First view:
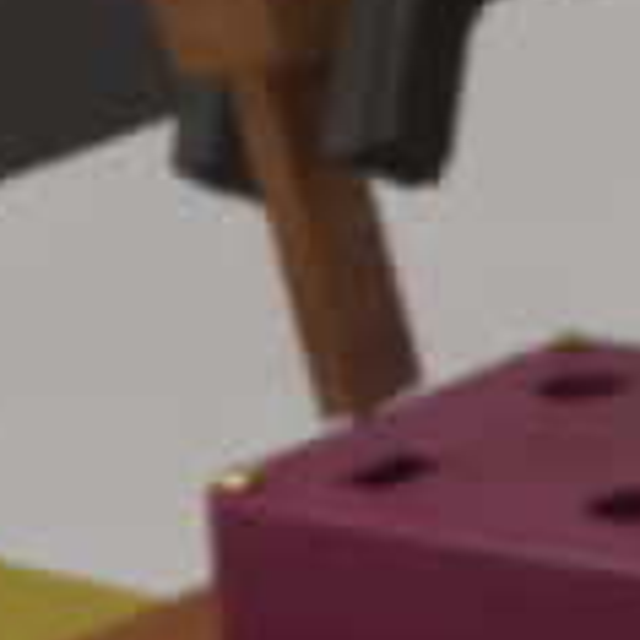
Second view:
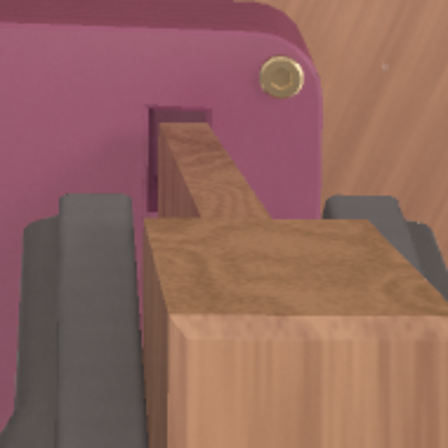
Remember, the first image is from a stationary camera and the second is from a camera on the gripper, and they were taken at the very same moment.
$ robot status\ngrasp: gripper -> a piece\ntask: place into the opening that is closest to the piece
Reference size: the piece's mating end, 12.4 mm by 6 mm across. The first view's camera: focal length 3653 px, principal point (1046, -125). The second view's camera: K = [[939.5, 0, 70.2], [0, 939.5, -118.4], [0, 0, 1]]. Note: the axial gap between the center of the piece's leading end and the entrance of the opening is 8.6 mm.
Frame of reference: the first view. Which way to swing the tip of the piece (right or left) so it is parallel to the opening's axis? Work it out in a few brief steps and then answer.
Tip at (373, 402)
30 mm back along its center line: (309, 162)
If it were straight, that would be at (355, 156)
The difference has a component of 46.7 px left
At about 8.65 px/mm, that's 46.7 / 8.65 = 5.4 mm
Its tail end leans asin(5.4 / 30) = 10° that way, so its tip points right
Answer: Left
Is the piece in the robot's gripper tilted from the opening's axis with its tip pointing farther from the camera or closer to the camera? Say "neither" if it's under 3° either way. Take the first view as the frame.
neither
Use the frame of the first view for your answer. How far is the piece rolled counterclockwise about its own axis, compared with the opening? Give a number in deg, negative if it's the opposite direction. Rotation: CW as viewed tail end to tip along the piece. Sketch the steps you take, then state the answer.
Across its tip, its midline runs from (355, 403) to (392, 401)
Matched to the opening, that would run from (355, 403) to (392, 401)
So it's rolled about 0°
Answer: 0
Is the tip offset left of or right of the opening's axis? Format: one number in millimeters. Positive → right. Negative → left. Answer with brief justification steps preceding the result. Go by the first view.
Tip at (373, 402), opening at (397, 468)
Gap along the axis ≈ 8.6 mm
Pushed straight in, it lands at (378, 472)
Its miss has a component of 18.3 px left
Scale that way ≈ 8.51 px/mm
Offset = 18.3 / 8.51 = 2.2 mm
Answer: -2.2
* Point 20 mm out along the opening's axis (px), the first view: (385, 306)
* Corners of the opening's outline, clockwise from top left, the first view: (332, 481), (410, 448), (460, 455), (383, 489)
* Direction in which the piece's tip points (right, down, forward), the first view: [0.23, 0.96, 0.14]
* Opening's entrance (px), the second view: (176, 164)
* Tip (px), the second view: (182, 172)
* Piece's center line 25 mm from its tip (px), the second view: (215, 244)
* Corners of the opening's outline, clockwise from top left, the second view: (148, 110), (206, 113), (205, 217), (147, 213)
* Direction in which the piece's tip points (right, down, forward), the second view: [-0.01, 0.03, 1.00]
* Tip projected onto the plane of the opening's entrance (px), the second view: (184, 149)
